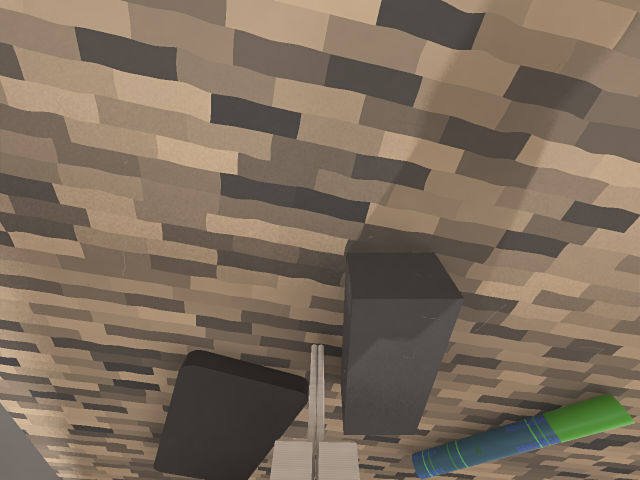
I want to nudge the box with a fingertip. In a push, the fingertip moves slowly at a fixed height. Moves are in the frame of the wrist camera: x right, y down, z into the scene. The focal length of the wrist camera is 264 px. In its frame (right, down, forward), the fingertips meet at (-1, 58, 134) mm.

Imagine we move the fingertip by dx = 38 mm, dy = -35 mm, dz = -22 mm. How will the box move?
It slides, and turns clockwise by about 25° (seen from above).

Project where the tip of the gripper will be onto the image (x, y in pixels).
(406, 292)

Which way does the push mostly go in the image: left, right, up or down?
right

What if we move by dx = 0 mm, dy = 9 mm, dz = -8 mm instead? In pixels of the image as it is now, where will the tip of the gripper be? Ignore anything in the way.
(317, 380)
